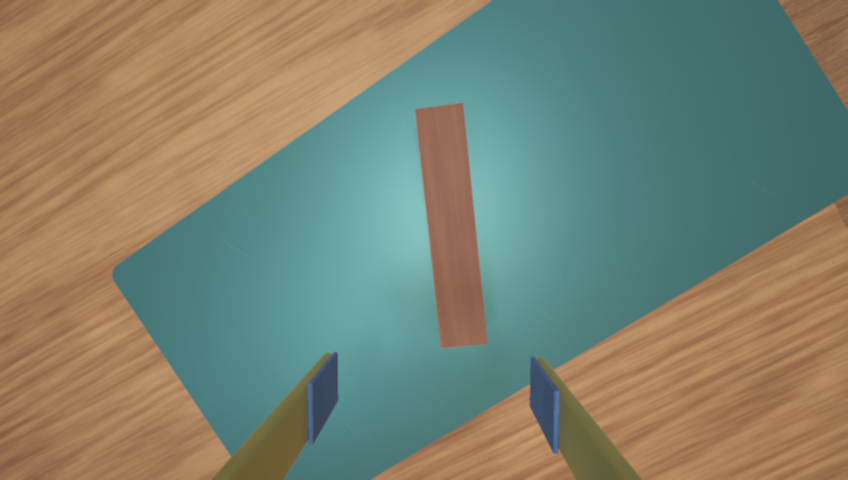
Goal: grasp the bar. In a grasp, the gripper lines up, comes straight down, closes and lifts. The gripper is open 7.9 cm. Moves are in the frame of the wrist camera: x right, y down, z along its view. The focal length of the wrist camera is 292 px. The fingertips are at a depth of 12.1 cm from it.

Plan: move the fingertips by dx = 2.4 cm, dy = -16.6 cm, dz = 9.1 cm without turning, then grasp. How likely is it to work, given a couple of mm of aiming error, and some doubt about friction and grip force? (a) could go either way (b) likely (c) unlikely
c

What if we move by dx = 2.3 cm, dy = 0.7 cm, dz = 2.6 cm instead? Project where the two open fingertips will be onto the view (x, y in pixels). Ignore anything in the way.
[398, 364] and [557, 368]

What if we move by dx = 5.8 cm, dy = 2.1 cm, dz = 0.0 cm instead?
[477, 426] and [673, 433]

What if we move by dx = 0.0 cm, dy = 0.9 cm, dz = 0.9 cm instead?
[344, 387] and [522, 392]
